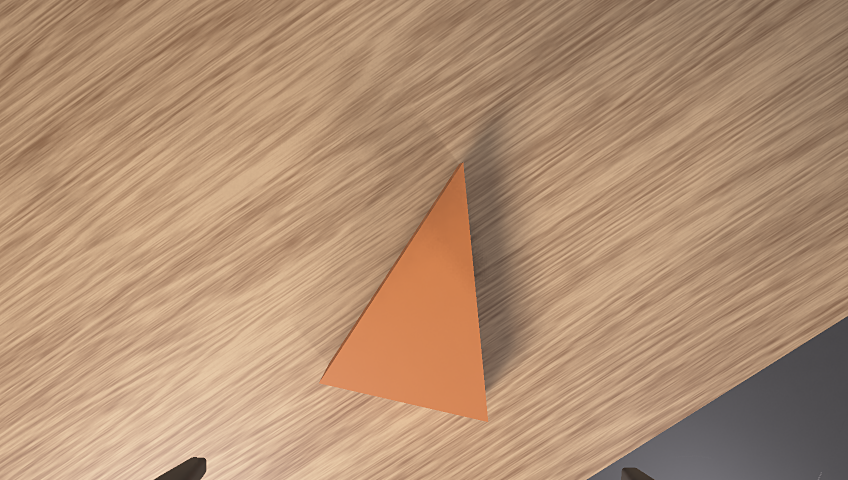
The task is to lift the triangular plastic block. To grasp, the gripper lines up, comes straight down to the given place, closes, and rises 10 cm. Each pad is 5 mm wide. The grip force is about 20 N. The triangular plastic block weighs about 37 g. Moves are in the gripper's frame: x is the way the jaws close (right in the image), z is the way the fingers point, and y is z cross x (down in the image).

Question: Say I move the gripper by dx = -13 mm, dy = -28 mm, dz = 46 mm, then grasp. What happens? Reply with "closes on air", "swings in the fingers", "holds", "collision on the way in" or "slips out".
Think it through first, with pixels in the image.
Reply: Open fingertips: [220, 314] and [540, 322]
Their height above the table: 7 mm
Way in: clear.
The fingers overlap it by 11 mm from their tips.
Width at the pads: 40 mm
Once gripped, the pads press on it about 20° from head-on.
Weight: about 37 g
Center of mass: [423, 317], 2 mm horizontally from the middle of where it's gripped
The pads can hold that.
Answer: holds

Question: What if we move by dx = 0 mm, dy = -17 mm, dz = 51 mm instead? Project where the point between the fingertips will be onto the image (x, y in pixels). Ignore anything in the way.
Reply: [417, 347]

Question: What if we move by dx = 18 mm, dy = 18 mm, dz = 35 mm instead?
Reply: [469, 466]

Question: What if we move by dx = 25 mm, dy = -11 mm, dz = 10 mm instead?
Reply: [504, 416]

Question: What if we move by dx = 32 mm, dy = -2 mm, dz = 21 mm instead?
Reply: [520, 427]
